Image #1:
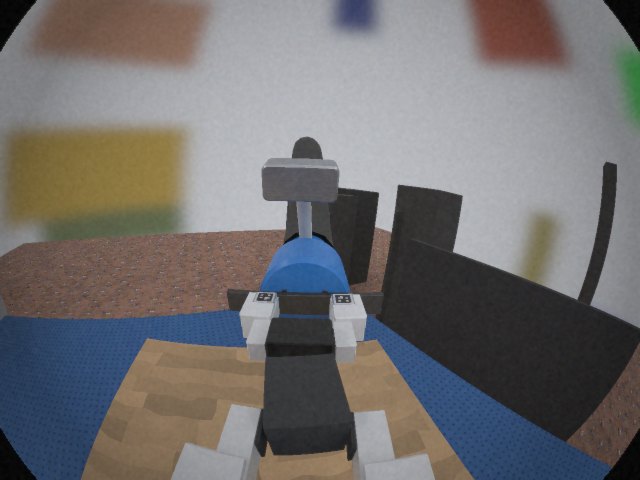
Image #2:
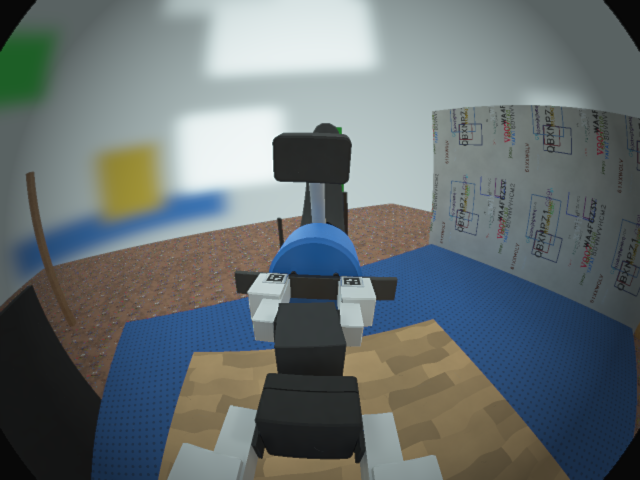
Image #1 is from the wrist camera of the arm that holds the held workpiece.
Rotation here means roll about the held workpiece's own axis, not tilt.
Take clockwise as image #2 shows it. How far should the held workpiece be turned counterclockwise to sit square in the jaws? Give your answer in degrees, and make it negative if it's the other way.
0.0
